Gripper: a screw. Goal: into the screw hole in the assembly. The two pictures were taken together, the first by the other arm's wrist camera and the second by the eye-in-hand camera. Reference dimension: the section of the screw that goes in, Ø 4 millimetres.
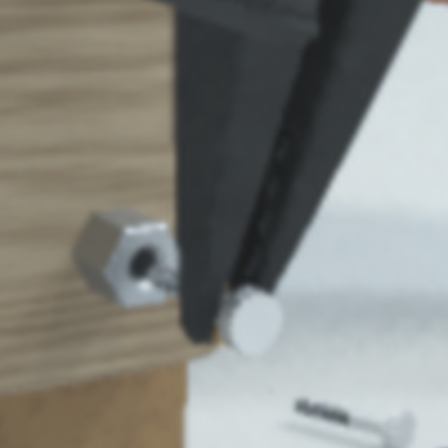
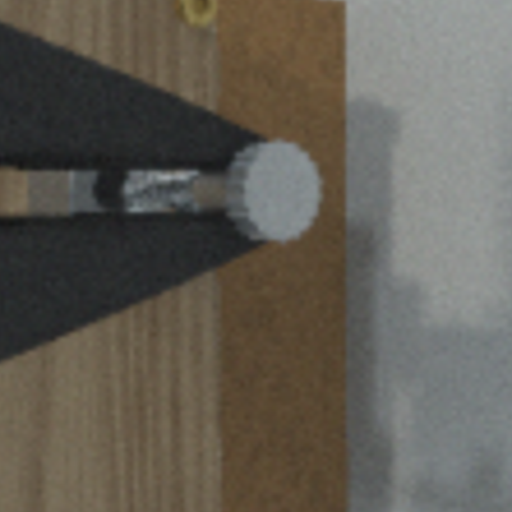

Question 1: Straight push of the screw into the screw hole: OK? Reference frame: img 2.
Yes. It's lined up and straight, so slide it straight in.

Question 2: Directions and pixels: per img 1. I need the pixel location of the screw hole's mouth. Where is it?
[146, 266]

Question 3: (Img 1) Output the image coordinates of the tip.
[157, 274]

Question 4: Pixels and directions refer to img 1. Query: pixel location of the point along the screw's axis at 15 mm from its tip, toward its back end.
[213, 302]

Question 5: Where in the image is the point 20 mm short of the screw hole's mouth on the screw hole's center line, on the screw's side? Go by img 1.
[221, 303]

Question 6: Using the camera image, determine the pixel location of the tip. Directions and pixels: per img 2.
[136, 190]

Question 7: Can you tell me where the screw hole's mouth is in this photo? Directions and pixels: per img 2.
[119, 191]

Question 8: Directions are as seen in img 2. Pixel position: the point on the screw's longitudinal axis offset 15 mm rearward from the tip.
[215, 191]

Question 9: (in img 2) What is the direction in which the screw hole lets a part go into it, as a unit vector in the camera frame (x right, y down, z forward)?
[-0.72, -0.02, 0.70]

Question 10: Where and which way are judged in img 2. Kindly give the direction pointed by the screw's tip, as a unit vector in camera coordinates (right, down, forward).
[-0.72, -0.03, 0.70]

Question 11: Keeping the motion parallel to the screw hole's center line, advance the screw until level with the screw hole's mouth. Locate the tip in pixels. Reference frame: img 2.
[122, 191]

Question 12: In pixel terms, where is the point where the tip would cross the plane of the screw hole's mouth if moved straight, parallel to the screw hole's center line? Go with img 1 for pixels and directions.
[146, 269]

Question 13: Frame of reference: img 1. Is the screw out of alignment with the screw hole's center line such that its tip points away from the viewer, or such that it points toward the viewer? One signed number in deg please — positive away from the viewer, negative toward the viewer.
0

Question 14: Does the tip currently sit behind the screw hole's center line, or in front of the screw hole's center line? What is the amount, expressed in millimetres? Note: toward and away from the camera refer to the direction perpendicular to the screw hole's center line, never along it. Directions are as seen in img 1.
0.2 mm behind

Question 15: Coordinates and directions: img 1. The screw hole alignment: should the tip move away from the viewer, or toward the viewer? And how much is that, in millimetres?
0.2 mm toward
